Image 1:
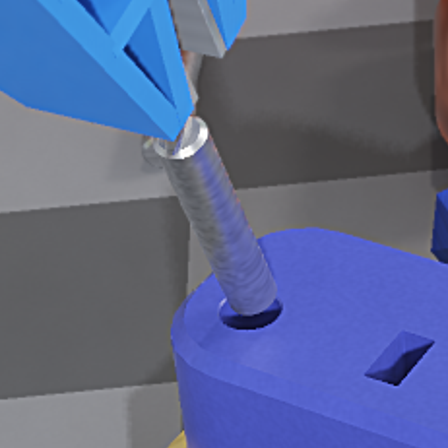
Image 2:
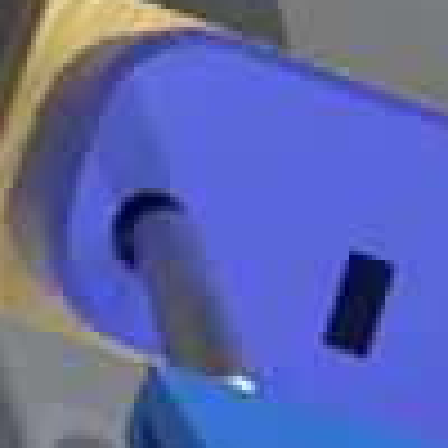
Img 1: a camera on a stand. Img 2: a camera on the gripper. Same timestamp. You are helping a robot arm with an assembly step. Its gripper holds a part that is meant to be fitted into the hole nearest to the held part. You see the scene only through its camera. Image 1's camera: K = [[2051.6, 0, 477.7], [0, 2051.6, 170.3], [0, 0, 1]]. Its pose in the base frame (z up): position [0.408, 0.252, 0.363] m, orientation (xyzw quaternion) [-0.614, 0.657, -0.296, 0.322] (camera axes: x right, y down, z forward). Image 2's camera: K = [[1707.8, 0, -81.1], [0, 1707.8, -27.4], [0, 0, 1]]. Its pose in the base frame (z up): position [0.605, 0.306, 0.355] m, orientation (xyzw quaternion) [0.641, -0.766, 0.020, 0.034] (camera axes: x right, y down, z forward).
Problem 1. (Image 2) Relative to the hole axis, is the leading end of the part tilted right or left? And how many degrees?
right, 5.5 degrees

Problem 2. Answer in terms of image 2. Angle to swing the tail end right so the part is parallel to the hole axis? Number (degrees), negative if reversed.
5.5

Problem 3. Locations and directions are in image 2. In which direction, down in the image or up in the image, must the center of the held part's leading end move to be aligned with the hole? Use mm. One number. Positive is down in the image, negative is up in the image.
-0.1

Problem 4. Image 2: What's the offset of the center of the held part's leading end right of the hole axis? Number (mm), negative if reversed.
0.6

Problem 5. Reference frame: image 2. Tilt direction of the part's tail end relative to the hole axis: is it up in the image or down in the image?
down

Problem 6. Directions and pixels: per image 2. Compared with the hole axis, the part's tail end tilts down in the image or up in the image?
down
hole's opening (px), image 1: (250, 309)
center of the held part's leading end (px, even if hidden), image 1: (253, 296)
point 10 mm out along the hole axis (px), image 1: (241, 235)
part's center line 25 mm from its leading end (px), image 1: (189, 157)
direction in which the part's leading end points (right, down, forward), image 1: [0.17, 0.60, 0.78]
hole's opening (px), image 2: (152, 232)
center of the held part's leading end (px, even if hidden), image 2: (164, 236)
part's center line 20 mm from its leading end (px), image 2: (203, 353)
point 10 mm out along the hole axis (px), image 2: (182, 244)
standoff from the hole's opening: 1.9 mm
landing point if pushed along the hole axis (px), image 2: (159, 233)
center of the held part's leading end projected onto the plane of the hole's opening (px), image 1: (255, 310)
